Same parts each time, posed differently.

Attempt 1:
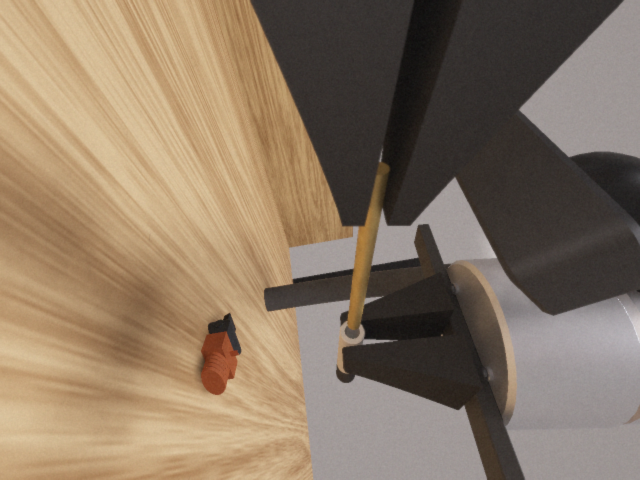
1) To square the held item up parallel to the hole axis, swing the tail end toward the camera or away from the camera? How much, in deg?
0°

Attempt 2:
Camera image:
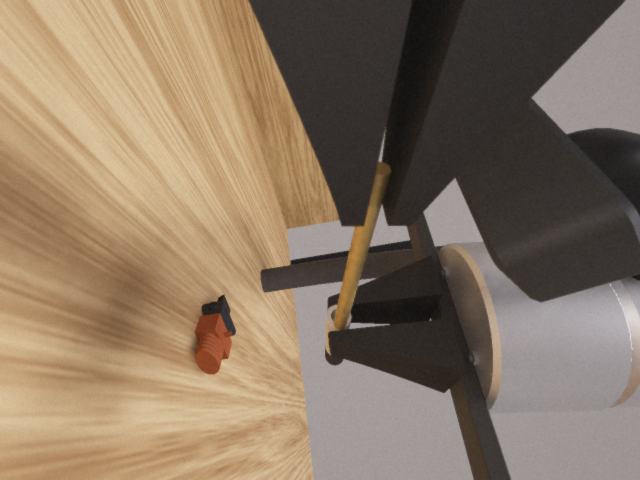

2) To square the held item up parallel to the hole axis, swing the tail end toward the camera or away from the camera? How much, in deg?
toward, 4°

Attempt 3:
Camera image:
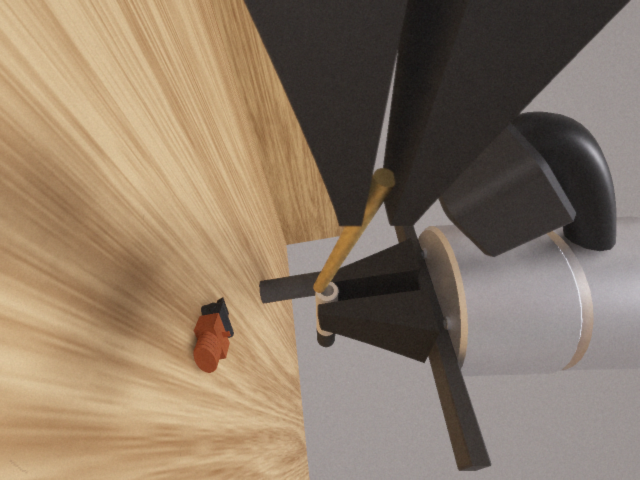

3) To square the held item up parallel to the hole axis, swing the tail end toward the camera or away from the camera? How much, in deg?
away, 15°

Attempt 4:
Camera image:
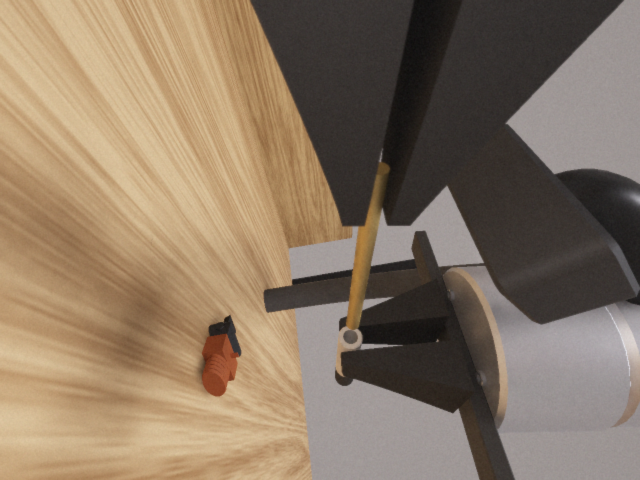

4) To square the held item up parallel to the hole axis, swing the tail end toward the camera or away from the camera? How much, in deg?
0°
